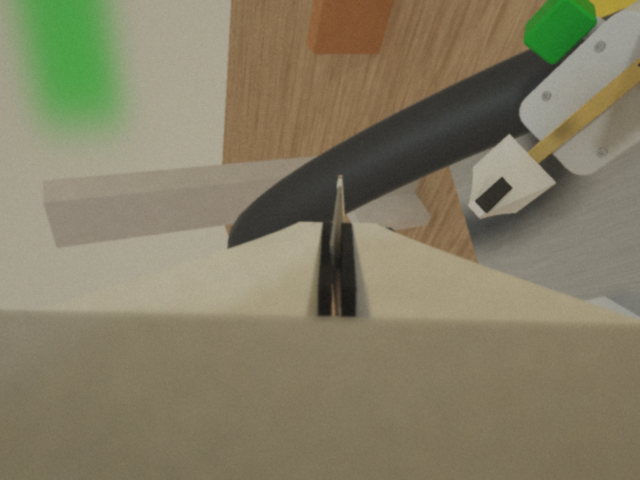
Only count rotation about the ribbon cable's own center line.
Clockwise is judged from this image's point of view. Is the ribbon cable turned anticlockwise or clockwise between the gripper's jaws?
Anticlockwise
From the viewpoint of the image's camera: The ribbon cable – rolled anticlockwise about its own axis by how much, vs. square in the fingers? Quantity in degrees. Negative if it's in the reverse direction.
4.8
